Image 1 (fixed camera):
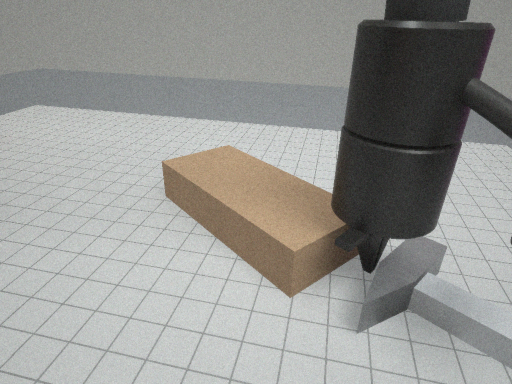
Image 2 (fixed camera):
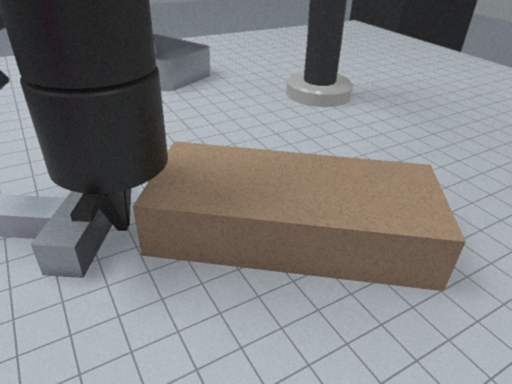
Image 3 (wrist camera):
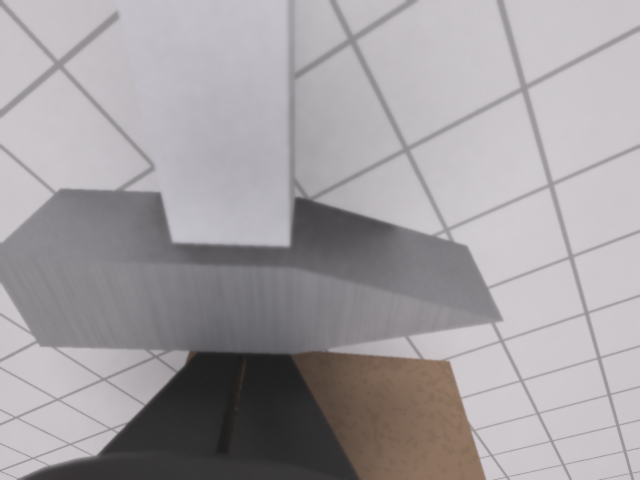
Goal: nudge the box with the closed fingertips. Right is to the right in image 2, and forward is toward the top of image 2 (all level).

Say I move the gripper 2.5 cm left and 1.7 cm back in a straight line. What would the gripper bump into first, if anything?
The hammer
